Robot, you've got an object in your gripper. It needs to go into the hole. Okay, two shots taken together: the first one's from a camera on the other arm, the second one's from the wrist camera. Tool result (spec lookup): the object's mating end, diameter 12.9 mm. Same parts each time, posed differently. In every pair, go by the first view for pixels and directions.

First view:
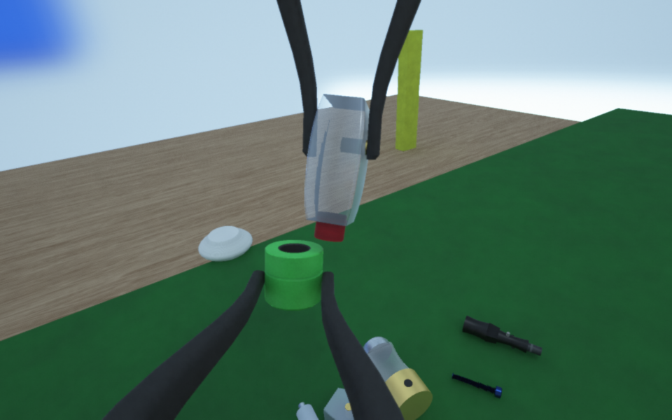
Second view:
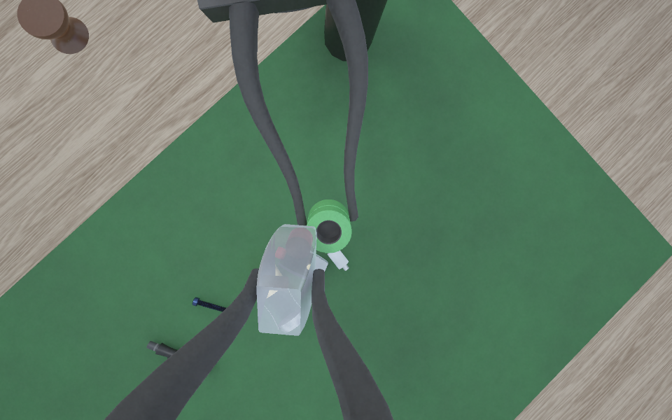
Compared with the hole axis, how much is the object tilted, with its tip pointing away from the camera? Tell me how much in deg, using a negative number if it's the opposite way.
-7

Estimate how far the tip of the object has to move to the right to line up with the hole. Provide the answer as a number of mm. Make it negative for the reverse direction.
-14.8

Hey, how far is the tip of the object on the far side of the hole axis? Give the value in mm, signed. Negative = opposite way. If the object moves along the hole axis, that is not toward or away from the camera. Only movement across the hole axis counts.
-2.3

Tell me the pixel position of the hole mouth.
(294, 247)

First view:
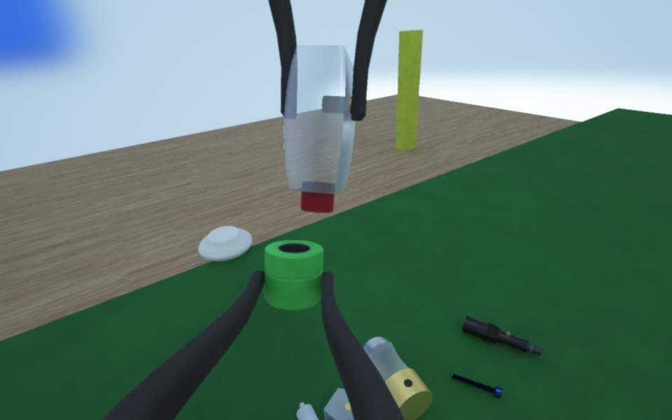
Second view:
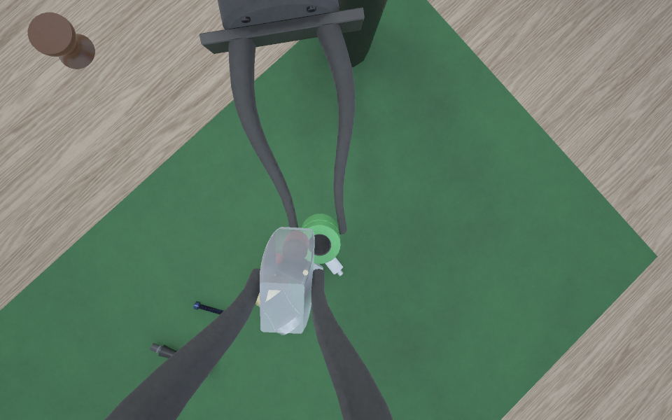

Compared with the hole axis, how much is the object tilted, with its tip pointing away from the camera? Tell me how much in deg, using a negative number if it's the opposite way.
-4

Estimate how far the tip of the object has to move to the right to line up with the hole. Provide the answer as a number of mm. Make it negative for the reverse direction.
-8.9

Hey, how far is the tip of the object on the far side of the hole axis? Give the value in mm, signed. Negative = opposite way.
-13.0

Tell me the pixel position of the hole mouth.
(294, 247)

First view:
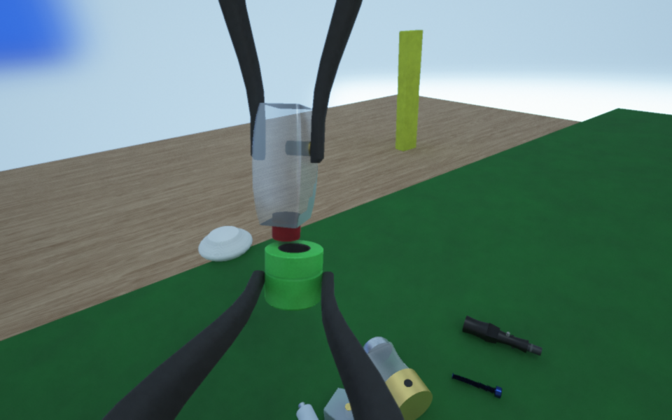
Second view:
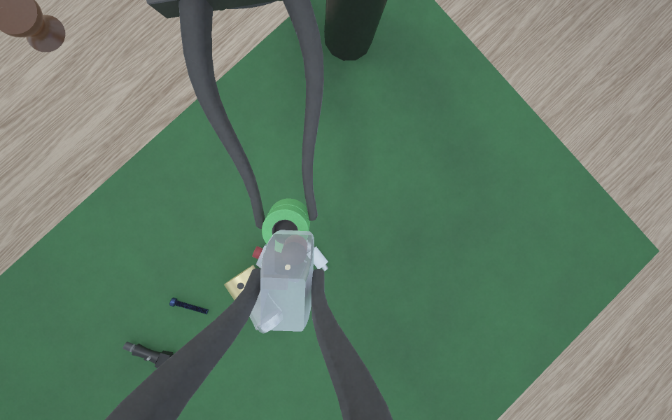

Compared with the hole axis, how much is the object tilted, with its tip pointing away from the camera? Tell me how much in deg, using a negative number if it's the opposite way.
0

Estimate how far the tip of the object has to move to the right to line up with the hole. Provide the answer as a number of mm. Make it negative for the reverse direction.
3.7

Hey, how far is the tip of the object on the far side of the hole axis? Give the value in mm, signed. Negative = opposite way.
8.2

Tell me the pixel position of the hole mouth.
(294, 247)

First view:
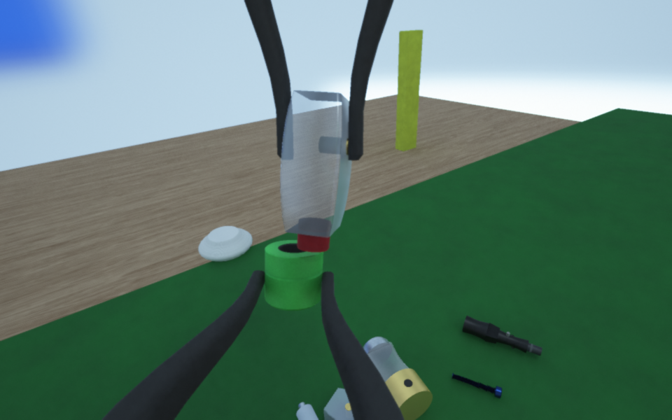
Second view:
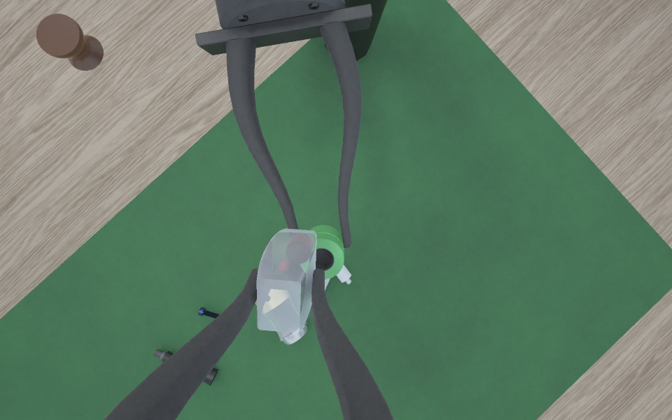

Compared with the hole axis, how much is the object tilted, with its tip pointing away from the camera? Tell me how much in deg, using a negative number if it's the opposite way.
-1

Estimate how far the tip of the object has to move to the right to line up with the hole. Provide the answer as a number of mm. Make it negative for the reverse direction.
-7.7

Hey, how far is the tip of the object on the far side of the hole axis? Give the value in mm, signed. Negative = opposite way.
-13.6

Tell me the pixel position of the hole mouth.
(294, 247)
